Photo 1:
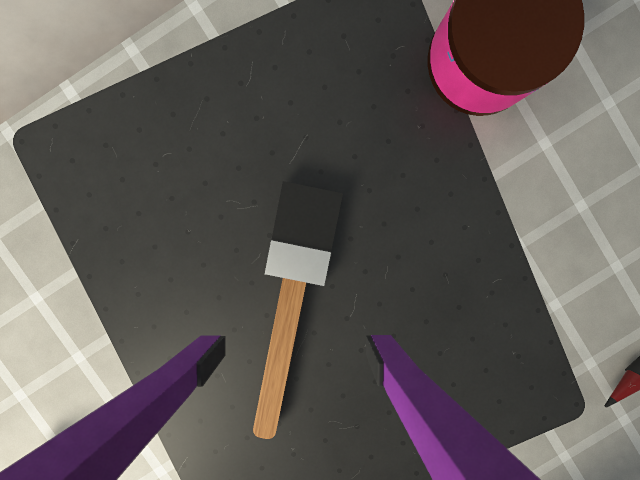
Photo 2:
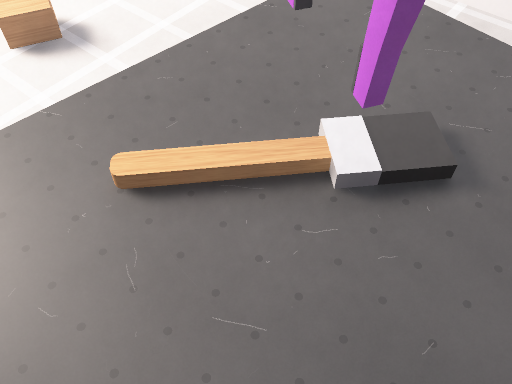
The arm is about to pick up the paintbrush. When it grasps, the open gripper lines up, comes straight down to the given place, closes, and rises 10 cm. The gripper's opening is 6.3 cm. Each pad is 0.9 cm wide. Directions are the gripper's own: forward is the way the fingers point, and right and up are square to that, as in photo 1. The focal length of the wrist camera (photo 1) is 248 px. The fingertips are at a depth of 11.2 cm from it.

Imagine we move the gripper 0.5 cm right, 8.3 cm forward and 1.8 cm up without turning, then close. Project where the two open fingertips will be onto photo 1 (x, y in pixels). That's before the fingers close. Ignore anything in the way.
[271, 272] and [352, 272]

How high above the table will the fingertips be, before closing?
0.6 cm

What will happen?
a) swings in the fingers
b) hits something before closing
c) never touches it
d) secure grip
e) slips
b

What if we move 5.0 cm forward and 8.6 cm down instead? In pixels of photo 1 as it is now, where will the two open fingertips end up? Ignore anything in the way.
[255, 435] and [350, 435]

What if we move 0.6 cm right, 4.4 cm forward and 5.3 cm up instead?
[261, 227] and [363, 227]

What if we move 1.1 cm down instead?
[226, 369] and [365, 368]

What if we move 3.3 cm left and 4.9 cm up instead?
[149, 235] and [292, 235]

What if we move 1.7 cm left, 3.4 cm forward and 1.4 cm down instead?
[219, 340] and [326, 340]

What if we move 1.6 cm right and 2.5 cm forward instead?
[272, 323] and [386, 323]

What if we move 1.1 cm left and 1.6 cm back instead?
[181, 365] and [345, 364]

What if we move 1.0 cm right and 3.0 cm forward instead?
[262, 320] and [372, 320]
